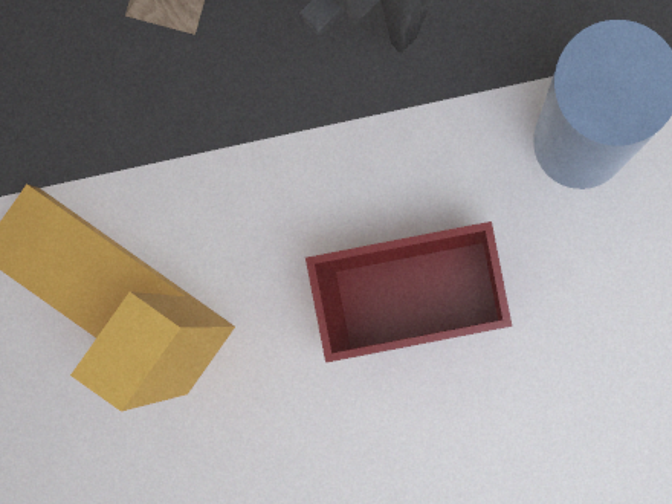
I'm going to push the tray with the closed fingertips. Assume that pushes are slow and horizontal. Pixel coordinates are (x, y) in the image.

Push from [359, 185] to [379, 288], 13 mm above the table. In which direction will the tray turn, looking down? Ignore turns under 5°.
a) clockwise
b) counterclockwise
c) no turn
b
